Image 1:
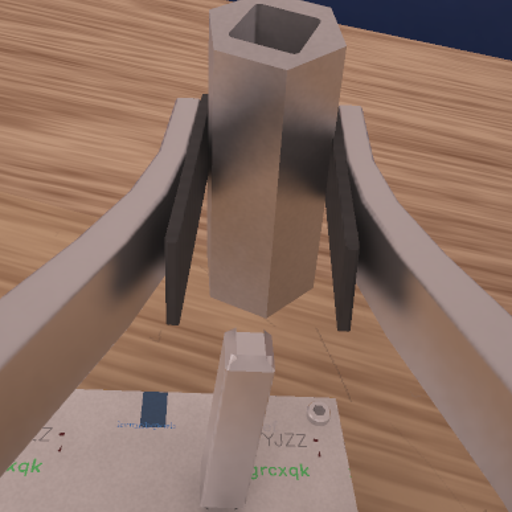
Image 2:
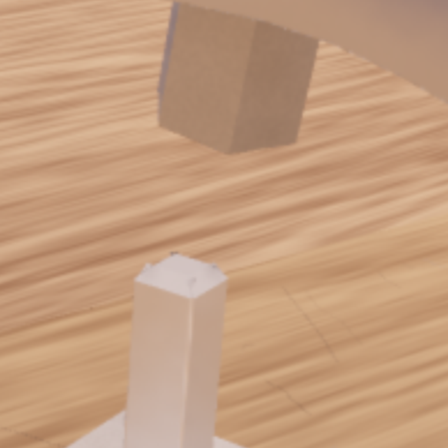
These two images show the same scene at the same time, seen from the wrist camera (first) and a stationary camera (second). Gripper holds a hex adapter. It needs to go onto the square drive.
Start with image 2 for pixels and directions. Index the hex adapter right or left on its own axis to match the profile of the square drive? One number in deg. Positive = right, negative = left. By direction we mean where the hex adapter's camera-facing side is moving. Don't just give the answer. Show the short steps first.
Across its leading end, its midline runs from [161, 126] to [285, 107]
Matched to the square drive, that would run from [185, 141] to [261, 94]
So it's rolled about 26° left
So: 26

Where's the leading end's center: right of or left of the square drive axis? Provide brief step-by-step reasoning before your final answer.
Leading end at [224, 117], square drive at [182, 264]
Gap along the axis ≈ 22.7 mm
Pushed straight on, it lands at [211, 282]
Its miss has a component of 30.2 px right
Scale that way ≈ 7.59 px/mm
Offset = 30.2 / 7.59 = 4.0 mm
So: Right

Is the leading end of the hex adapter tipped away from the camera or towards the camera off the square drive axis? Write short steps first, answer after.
If it were straight, the hex adapter would be seen about 73° from end-on
It's seen about 62° from end-on
Its rear end leans 73 - 62 = 11° towards the camera, so its leading end points away from the camera
So: Away

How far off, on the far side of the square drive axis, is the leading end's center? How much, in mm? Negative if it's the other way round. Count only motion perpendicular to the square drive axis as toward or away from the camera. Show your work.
Image 2: leading end at [224, 117], square drive at [182, 264]
Image 1: leading end at [258, 269], square drive at [250, 343]
Let g be the gap along the axis, d the offset away from image 2's camera, and s the offset to the right in image 2
s ≈ 4.0 mm
In image 2 it looks 19.0 mm out along the axis: 0.92 g + 0.38 d = 19.0
In image 1 it looks -1.2 mm across the axis (right is positive): 0.75 d + 0.66 s = -1.2
Solving: g = 22.8 mm, d = -5.1 mm
So: -5.1
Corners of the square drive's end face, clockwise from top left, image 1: [230, 326], [269, 328], [272, 360], [231, 358]
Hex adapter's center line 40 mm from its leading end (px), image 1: [272, 79]
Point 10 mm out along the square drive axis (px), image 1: [258, 302]
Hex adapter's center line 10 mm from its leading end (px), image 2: [239, 46]
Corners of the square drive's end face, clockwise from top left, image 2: [142, 265], [173, 249], [221, 264], [191, 281]
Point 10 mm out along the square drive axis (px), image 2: [187, 195]
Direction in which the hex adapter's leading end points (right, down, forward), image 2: [-0.10, 0.86, 0.50]
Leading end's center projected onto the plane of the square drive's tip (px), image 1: [239, 368]

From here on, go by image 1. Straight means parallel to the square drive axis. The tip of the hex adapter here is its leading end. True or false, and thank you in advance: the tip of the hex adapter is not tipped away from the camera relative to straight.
False

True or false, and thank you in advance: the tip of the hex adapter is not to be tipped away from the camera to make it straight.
True
